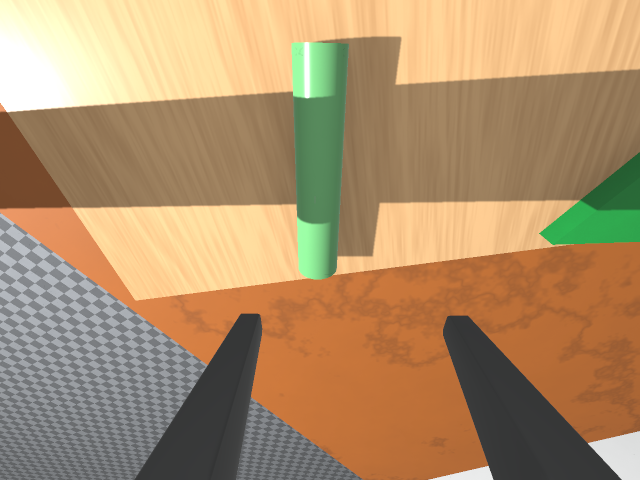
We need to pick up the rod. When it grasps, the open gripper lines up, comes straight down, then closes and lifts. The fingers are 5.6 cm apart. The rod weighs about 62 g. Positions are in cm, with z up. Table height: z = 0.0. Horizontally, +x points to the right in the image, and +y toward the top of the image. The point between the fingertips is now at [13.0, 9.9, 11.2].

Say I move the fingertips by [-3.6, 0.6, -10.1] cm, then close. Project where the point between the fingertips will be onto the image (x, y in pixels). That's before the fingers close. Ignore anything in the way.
[277, 181]

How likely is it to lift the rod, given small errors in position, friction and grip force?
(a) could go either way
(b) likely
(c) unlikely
c
